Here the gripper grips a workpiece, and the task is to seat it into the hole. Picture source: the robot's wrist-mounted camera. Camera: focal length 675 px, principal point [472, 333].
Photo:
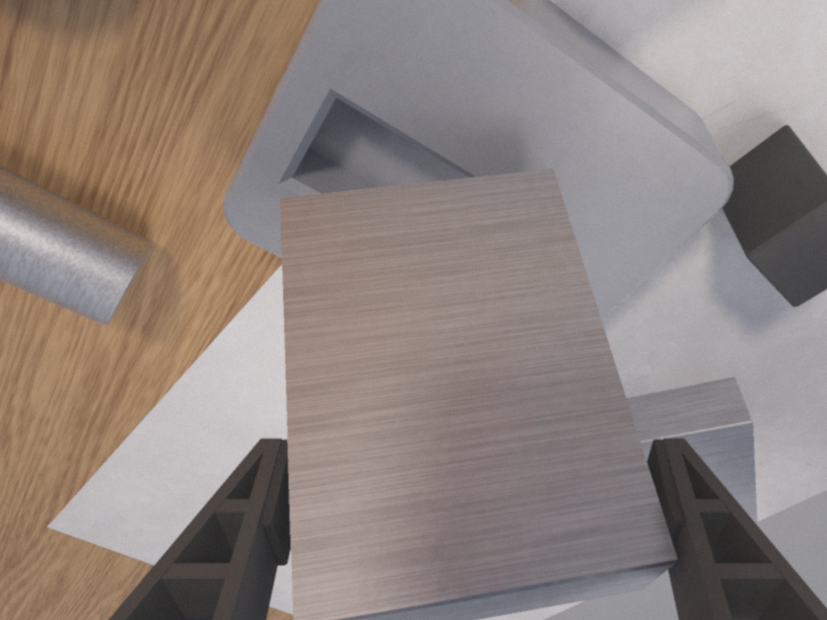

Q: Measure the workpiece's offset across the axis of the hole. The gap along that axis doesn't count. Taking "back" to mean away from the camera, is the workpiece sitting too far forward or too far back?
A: too far forward
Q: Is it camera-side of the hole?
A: Yes.
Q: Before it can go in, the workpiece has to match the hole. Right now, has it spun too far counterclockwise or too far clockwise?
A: counterclockwise
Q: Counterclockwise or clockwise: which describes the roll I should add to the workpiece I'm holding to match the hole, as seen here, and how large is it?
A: Clockwise, 34°.
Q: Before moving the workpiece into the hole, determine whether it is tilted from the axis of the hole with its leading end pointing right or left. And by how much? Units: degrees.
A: left, 12°
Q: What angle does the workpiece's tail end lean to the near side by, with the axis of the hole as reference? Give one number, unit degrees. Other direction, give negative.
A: -15
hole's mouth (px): [423, 207]
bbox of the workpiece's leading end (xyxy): [282, 168, 550, 259]
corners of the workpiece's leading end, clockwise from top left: [282, 197], [550, 168], [539, 230], [301, 259]
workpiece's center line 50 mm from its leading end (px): [460, 441]
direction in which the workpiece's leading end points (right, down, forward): [-0.17, -0.84, 0.51]
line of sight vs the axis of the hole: 32°
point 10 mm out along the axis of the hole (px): [421, 232]
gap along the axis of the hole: 13.1 mm
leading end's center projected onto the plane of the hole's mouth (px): [424, 182]
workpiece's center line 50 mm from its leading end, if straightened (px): [402, 397]
